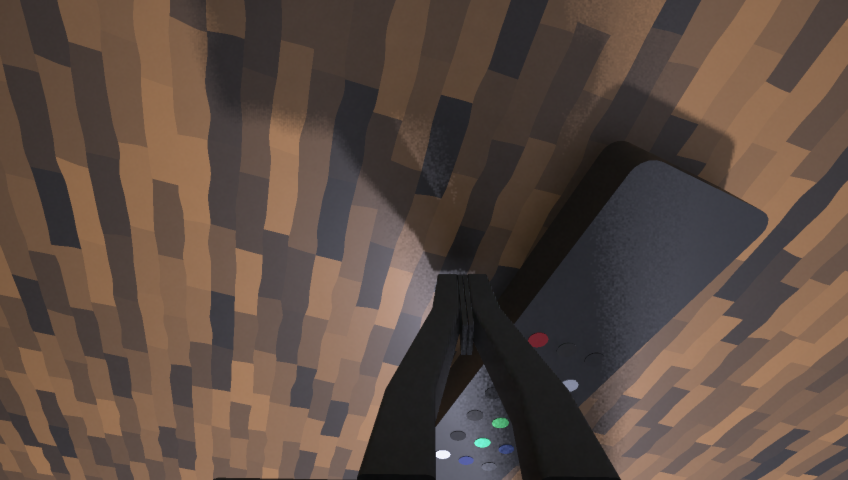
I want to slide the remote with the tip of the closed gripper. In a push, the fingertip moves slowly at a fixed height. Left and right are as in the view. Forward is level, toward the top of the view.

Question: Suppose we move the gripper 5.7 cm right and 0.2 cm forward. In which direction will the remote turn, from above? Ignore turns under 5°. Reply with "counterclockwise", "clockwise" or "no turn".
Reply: clockwise

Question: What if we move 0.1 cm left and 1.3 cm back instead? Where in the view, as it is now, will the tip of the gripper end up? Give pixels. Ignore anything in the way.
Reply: (457, 314)

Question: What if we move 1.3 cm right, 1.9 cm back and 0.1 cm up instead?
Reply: (492, 329)

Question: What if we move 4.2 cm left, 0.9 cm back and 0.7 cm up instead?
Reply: (342, 319)

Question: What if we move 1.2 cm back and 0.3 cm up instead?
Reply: (460, 318)

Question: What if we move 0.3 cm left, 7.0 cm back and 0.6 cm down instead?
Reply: (446, 398)

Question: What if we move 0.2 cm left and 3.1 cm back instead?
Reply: (452, 349)

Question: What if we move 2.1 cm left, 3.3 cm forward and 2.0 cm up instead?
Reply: (395, 236)
